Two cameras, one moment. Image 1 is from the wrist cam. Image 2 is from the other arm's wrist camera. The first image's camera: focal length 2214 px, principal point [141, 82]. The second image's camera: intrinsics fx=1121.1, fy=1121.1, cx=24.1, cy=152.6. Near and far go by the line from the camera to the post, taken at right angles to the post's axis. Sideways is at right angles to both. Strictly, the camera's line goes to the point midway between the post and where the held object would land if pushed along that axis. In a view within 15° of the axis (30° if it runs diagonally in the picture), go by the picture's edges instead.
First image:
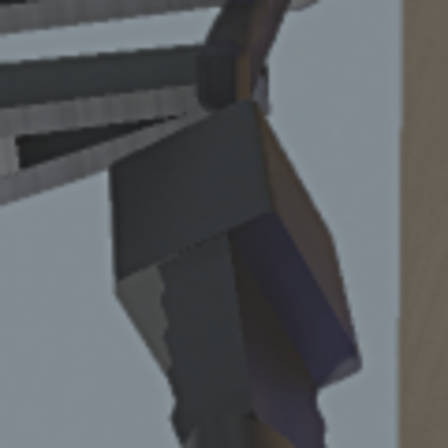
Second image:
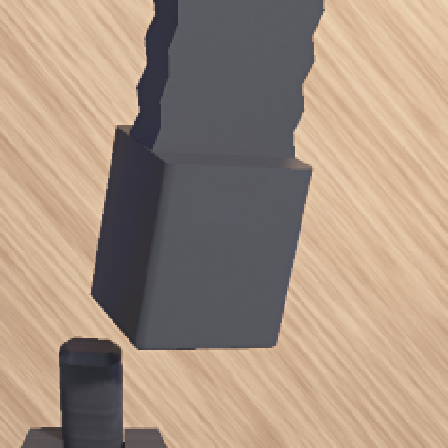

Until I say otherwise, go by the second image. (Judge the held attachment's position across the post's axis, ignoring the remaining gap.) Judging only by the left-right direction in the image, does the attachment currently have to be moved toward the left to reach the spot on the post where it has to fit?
Yes
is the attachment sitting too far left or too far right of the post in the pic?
too far right
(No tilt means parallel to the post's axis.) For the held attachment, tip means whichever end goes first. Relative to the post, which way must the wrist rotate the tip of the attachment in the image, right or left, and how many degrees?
Right, 9 degrees
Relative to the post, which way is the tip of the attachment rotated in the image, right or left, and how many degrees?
Left, 9 degrees
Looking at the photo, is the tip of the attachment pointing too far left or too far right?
It's pointing too far left.
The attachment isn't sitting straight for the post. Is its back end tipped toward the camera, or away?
Away
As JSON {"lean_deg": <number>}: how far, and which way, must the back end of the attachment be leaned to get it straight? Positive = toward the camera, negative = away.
{"lean_deg": 11}
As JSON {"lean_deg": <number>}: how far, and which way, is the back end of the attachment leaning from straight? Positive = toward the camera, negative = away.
{"lean_deg": -11}
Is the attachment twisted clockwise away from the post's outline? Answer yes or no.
No
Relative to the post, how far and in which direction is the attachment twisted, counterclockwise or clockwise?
It's twisted 26° counterclockwise.
